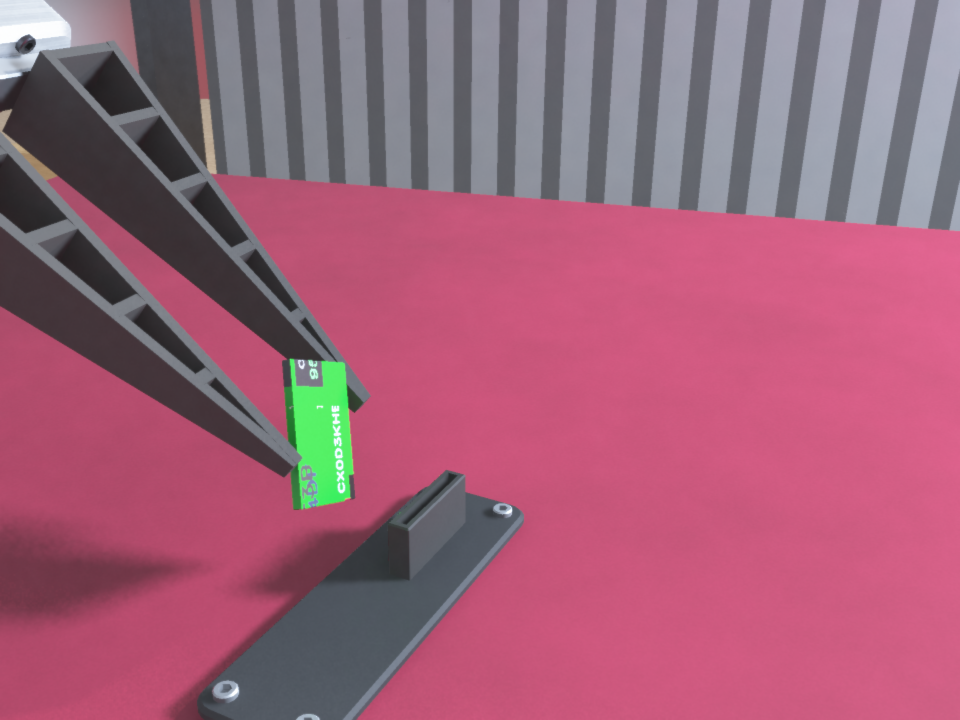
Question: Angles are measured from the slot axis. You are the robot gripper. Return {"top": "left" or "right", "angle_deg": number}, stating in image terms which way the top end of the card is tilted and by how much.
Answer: {"top": "left", "angle_deg": 2.5}
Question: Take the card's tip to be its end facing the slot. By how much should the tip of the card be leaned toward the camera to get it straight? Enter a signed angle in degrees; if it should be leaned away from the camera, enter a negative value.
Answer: -28.4°
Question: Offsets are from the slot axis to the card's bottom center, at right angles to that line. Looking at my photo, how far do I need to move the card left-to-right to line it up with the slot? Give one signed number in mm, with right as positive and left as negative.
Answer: +23 mm
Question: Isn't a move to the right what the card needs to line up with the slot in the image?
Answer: Yes
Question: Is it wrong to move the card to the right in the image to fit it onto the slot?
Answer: No
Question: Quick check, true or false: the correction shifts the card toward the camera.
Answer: False
